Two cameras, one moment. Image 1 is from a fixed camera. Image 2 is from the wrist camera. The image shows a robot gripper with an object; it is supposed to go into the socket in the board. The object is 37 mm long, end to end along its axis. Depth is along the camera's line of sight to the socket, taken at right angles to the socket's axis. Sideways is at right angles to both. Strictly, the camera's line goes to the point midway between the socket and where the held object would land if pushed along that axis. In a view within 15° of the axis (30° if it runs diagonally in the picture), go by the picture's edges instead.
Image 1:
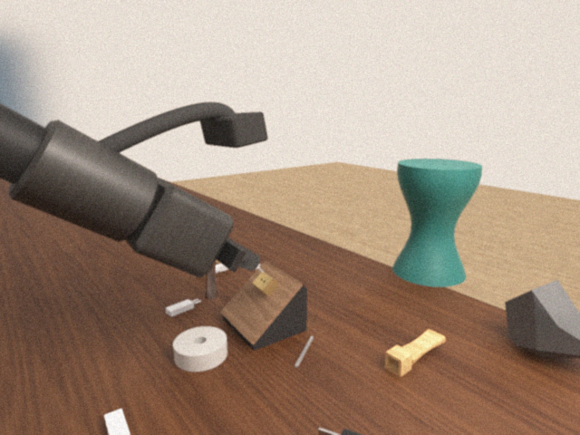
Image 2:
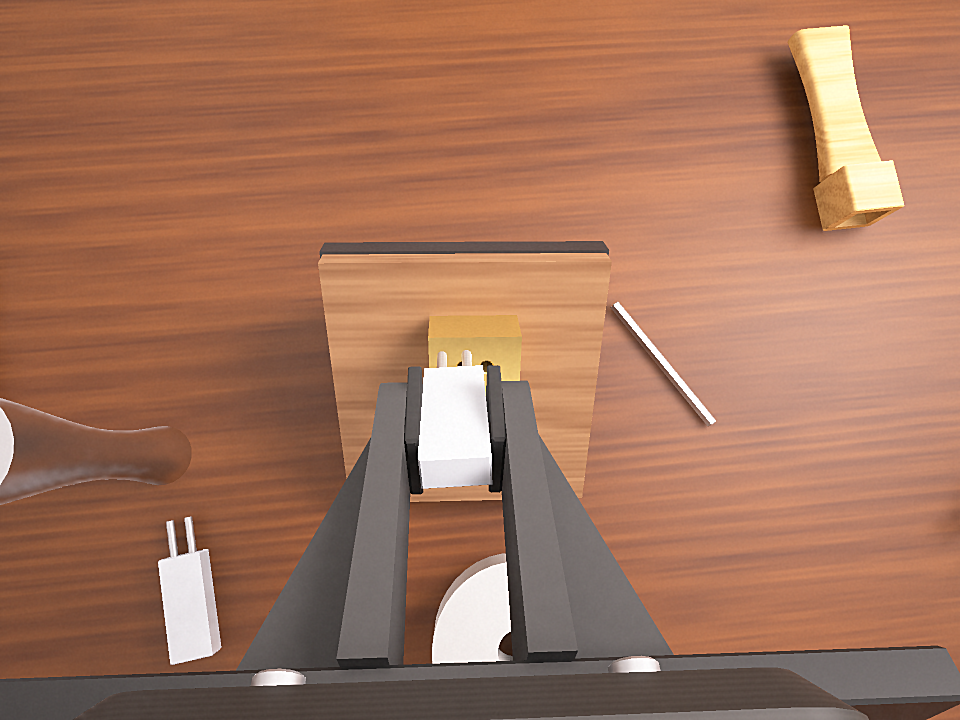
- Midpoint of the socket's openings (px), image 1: [262, 280]
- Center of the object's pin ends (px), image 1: [261, 271]
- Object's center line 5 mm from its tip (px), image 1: [258, 268]
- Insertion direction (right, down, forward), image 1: [0.52, 0.65, 0.56]
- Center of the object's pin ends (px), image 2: [454, 354]
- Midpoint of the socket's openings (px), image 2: [475, 367]
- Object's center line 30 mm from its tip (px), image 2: [455, 443]
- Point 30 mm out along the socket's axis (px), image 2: [481, 453]
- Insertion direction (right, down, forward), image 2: [-0.04, -0.50, 0.87]
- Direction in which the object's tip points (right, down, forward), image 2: [-0.04, -0.50, 0.87]
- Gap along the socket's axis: 5 mm
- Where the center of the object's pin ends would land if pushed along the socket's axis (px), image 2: [454, 344]
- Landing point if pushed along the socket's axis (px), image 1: [264, 274]
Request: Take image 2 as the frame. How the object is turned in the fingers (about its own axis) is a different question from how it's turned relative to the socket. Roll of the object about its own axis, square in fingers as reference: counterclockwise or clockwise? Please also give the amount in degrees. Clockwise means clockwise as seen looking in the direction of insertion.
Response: Counterclockwise, 3°
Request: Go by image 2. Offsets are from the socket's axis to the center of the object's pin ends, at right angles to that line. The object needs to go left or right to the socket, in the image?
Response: Right
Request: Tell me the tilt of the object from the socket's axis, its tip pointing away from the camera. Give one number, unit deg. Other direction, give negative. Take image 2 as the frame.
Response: 0
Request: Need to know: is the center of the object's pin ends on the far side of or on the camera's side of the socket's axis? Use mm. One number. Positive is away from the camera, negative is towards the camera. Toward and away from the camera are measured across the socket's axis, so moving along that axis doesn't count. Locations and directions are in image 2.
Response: -6
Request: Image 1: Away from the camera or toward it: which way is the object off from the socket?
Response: away
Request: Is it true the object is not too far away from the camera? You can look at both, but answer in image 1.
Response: No
